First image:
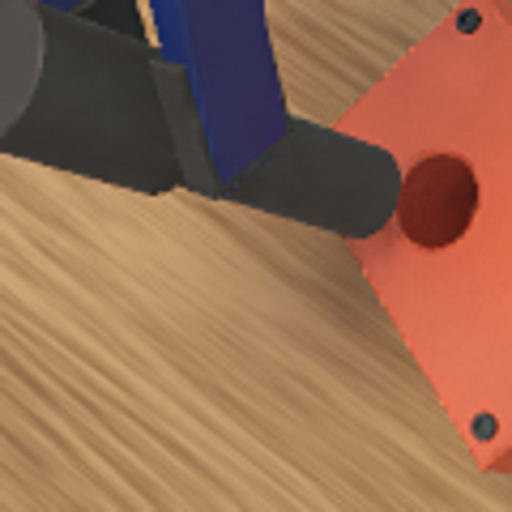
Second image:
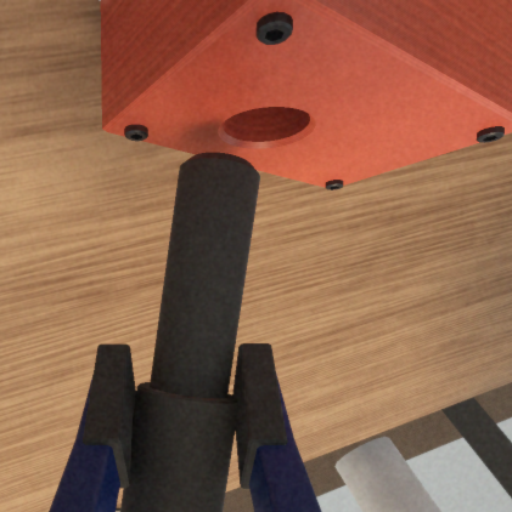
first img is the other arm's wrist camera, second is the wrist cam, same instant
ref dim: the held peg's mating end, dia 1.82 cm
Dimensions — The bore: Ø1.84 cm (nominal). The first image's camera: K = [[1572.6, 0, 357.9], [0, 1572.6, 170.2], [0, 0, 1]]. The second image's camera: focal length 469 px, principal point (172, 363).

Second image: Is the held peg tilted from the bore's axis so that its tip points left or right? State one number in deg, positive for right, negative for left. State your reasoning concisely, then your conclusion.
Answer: Tip at (220, 164)
50 mm back along its center line: (189, 384)
If it were straight, that would be at (220, 387)
The difference has a component of 30.7 px left
At about 4.34 px/mm, that's 30.7 / 4.34 = 7.1 mm
Its rear end leans asin(7.1 / 50) = 8° that way, so its tip points right
=> +8
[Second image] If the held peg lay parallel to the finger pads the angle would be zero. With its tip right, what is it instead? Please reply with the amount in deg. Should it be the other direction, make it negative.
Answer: +8
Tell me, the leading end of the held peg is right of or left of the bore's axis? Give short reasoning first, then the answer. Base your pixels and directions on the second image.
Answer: Tip at (220, 164), bore at (265, 129)
Gap along the axis ≈ 6.4 mm
Pushed straight in, it lands at (221, 135)
Its miss has a component of 45.0 px left
Scale that way ≈ 4.62 px/mm
Offset = 45.0 / 4.62 = 9.7 mm
=> Left
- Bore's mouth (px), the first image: (433, 200)
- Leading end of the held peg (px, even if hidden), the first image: (371, 194)
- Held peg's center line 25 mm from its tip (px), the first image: (279, 163)
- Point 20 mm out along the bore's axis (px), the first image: (374, 178)
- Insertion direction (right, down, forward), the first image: [0.56, 0.21, 0.80]
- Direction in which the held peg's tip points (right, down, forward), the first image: [0.67, 0.23, 0.71]
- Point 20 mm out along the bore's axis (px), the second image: (265, 223)
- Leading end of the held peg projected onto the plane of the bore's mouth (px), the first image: (390, 200)
